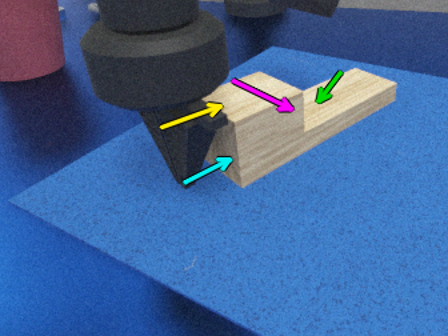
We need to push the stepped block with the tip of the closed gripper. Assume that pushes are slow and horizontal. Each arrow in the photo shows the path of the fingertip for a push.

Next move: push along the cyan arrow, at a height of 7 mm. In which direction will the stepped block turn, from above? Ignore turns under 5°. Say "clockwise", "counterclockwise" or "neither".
neither
